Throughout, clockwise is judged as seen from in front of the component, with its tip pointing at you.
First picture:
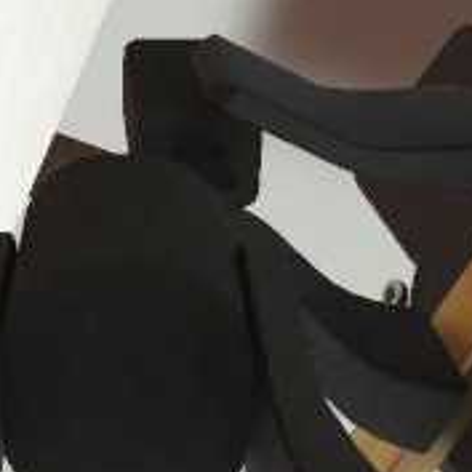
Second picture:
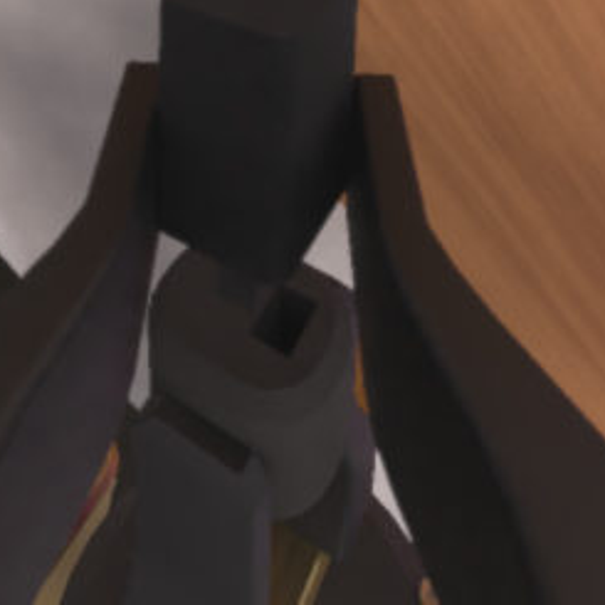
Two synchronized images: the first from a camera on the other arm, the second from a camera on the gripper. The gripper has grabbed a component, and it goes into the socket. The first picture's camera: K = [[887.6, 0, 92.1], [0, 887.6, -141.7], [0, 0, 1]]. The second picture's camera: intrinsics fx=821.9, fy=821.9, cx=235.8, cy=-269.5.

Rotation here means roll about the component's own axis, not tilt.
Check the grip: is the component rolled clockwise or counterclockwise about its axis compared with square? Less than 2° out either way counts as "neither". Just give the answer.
Counterclockwise
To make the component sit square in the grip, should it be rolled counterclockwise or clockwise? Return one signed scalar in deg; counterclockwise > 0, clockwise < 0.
-28
